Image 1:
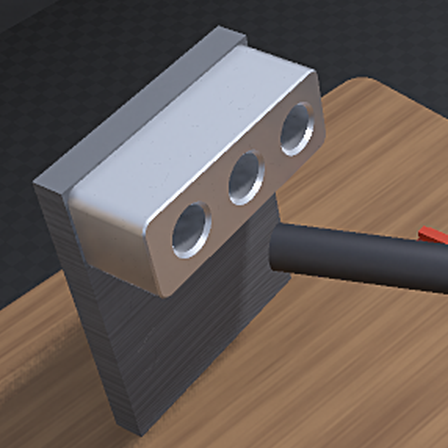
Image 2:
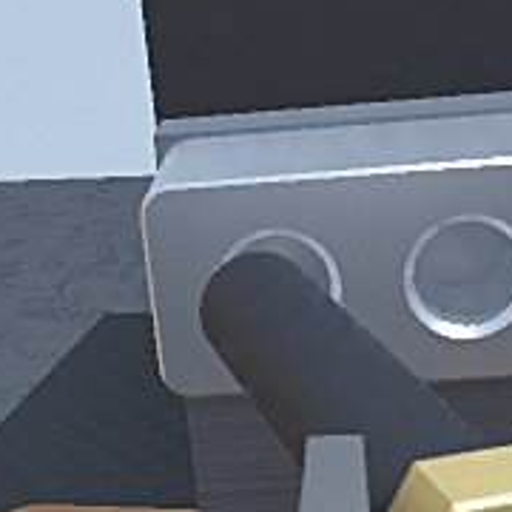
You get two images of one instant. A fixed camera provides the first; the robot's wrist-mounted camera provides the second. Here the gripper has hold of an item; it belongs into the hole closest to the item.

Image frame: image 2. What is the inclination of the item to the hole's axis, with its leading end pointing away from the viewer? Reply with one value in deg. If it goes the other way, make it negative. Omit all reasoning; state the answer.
4

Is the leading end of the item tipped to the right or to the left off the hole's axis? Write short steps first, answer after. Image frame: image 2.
Leading end at (257, 308)
50 mm back along its center line: (358, 422)
If it were straight, that would be at (235, 437)
The difference has a component of 119.1 px to the right
At about 7.91 px/mm, that's 119.1 / 7.91 = 15.1 mm
Its rear end leans asin(15.1 / 50) = 18° that way, so its leading end points to the left
Answer: left

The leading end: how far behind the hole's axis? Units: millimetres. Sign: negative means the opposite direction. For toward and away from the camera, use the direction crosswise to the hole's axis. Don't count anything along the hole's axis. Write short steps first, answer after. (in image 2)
Image 2: leading end at (257, 308), hole at (277, 290)
Image 1: leading end at (277, 246), hole at (192, 230)
Let g be the gap along the axis, d the offset away from image 2's camera, and s the offset to the right in image 2
s ≈ -3.0 mm
In image 2 it looks 3.2 mm out along the axis: 0.31 g + 0.95 d + 0.02 s = 3.2
In image 1 it looks 31.7 mm out along the axis: 0.83 g + 0.36 d + 0.43 s = 31.7
Solving: g = 44.6 mm, d = -11.1 mm
Answer: -11.1
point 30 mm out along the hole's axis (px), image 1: (251, 255)
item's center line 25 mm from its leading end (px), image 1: (340, 255)
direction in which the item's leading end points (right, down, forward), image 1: [-0.97, -0.13, 0.20]
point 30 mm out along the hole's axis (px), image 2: (270, 346)
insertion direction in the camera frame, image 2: [0.05, -0.45, 0.89]
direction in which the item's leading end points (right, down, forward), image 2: [-0.26, -0.41, 0.87]
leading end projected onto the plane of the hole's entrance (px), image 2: (270, 231)
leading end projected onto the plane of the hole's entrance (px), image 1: (186, 209)

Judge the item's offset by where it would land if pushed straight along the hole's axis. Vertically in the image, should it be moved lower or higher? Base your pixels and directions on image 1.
Lower

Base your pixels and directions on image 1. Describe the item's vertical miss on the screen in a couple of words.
Too far up
